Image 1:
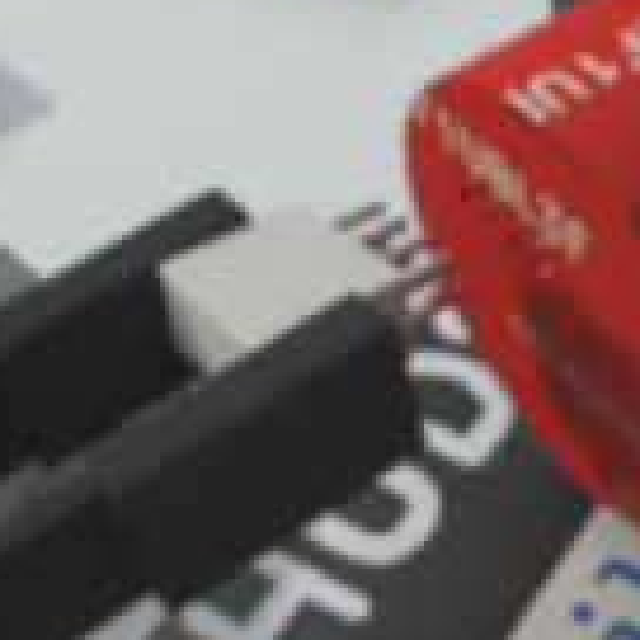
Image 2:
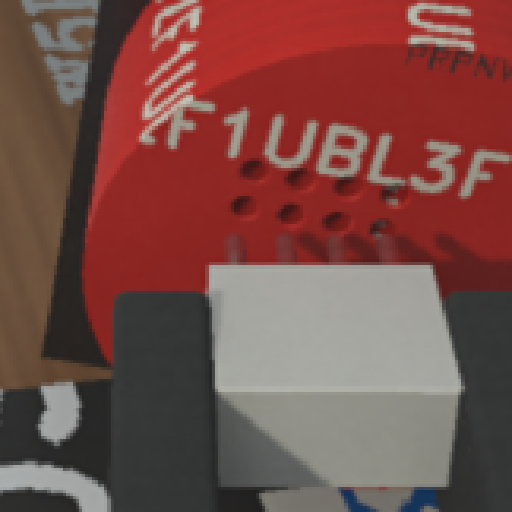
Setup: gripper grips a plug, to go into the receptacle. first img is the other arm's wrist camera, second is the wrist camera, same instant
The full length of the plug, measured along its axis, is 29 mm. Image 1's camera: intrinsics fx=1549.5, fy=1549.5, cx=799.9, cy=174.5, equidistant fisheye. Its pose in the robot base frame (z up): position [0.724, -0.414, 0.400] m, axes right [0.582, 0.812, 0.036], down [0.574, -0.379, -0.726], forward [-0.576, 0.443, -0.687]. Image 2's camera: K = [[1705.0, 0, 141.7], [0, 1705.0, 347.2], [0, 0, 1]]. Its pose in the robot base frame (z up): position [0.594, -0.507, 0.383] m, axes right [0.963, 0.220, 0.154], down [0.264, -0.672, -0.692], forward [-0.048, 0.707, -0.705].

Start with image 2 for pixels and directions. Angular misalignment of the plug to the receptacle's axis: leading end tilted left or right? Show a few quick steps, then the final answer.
Leading end at (308, 263)
20 mm back along its center line: (326, 380)
If it were straight, that would be at (307, 406)
The difference has a component of 18.1 px right
At about 10.82 px/mm, that's 18.1 / 10.82 = 1.7 mm
Its tail end leans asin(1.7 / 20) = 5° that way, so its leading end points left
=> Left
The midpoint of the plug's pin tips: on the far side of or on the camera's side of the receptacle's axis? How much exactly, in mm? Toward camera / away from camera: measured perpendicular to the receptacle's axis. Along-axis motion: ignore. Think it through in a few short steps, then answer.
Image 2: leading end at (308, 263), receptacle at (319, 202)
Image 1: leading end at (419, 248), receptacle at (501, 216)
Let g be the gap along the axis, d the offset away from image 2's camera, and s the offset to the right in image 2
s ≈ -1.1 mm
In image 2 it looks 6.1 mm out along the axis: 0.64 g + 0.77 d = 6.1
In image 1 it looks 10.5 mm out along the axis: 0.93 g + 0.21 d - 0.29 s = 10.5
Solving: g = 11.3 mm, d = -1.4 mm
=> Camera's side, 1.4 mm
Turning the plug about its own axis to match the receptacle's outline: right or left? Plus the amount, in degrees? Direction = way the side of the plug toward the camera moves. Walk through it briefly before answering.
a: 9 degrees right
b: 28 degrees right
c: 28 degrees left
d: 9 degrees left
Across its leading end, its midline runs from (226, 263) to (391, 263)
Matched to the receptacle, that would run from (228, 252) to (389, 274)
So it's rolled about 9° left
=> a
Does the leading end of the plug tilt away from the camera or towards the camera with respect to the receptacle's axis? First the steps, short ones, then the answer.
If it were straight, the plug would be seen about 42° from end-on
It's seen about 33° from end-on
Its tail end leans 42 - 33 = 9° towards the camera, so its leading end points away from the camera
=> Away
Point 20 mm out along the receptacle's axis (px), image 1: (365, 297)
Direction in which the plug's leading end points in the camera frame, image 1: [0.67, -0.35, 0.66]
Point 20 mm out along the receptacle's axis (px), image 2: (319, 333)
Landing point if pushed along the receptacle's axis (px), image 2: (309, 192)
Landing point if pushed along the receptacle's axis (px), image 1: (494, 204)
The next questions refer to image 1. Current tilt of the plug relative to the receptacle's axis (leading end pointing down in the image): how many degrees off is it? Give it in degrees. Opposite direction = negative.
5
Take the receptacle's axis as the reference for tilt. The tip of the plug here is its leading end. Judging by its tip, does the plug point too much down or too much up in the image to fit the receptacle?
down
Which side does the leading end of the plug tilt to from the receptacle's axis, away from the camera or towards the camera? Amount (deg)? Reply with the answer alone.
Away, 9 degrees
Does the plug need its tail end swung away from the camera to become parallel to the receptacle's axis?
Yes
